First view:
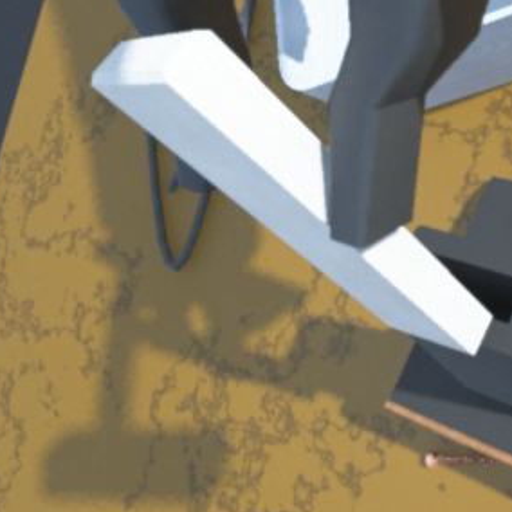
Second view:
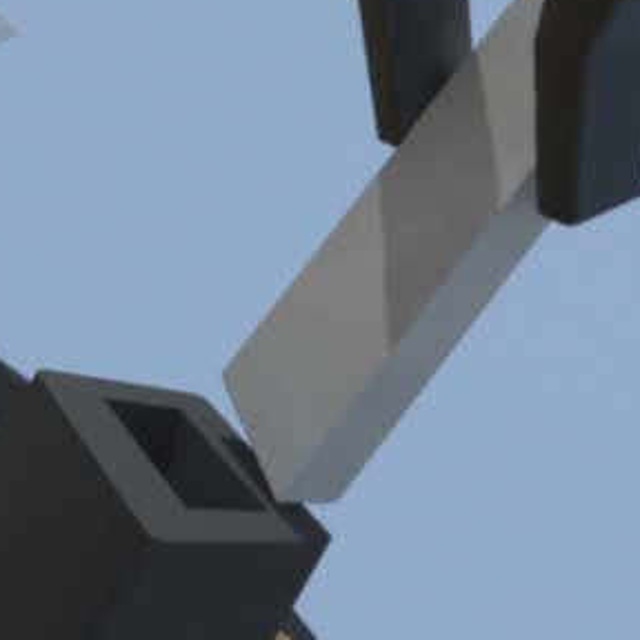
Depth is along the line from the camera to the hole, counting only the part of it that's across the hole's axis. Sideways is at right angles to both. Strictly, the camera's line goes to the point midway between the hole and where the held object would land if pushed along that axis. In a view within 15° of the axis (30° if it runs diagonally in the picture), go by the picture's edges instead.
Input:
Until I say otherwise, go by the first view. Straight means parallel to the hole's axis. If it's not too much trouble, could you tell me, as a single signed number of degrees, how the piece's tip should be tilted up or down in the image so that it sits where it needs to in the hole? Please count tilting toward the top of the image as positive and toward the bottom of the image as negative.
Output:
+7°
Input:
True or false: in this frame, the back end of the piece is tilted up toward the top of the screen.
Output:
True
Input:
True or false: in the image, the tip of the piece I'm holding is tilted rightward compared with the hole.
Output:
True
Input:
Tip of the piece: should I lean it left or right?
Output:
Left.
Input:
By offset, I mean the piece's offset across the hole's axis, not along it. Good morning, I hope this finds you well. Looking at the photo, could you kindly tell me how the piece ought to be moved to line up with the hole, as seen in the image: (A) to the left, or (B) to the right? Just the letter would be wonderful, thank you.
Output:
B
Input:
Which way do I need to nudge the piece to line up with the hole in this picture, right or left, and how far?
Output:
Right, 5 mm
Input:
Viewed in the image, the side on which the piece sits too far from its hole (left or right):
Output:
Left
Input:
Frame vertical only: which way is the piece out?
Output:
Toward the bottom
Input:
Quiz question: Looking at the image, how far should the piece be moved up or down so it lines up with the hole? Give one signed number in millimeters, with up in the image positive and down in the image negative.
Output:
+9 mm
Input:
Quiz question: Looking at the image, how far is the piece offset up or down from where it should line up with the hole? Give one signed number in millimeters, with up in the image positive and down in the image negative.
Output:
-9 mm
